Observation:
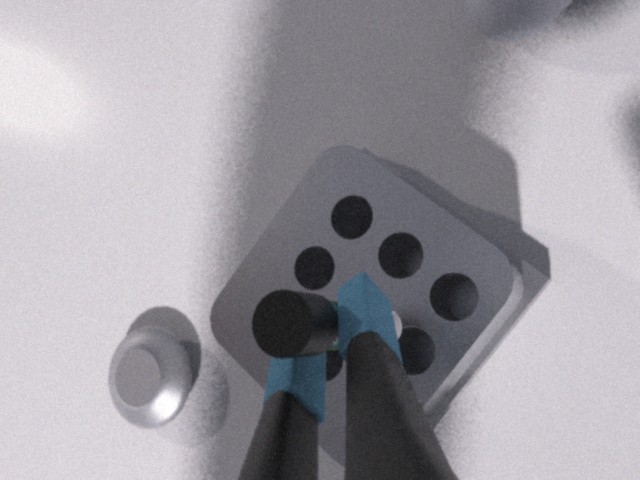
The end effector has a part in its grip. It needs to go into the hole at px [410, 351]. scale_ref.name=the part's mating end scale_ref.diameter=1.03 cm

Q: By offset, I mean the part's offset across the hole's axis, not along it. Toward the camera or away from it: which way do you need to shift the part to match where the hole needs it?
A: Toward

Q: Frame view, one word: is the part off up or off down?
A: up

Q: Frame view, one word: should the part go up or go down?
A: down

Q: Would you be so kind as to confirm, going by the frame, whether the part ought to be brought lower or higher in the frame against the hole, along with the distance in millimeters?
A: Lower, 6.9 mm
